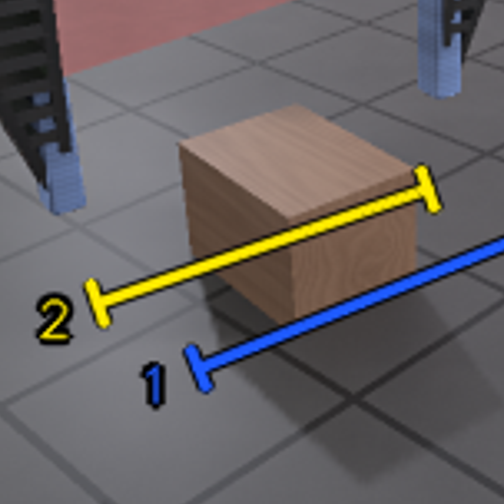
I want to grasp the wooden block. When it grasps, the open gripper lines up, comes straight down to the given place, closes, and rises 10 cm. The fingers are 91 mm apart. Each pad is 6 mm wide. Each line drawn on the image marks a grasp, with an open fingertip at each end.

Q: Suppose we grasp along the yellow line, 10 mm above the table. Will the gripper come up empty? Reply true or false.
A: false
